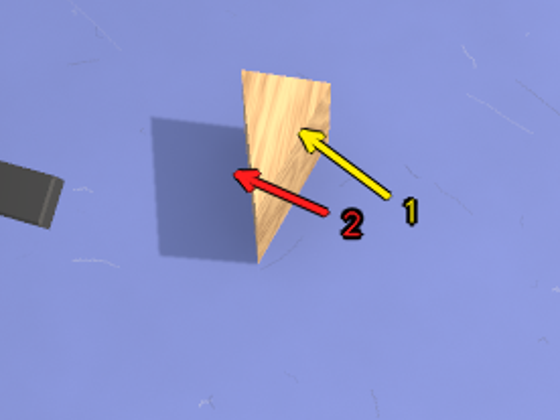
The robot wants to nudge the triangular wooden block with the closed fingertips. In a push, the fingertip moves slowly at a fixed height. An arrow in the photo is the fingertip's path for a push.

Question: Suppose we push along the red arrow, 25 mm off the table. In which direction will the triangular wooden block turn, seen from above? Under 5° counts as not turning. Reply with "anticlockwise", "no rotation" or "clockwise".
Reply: clockwise
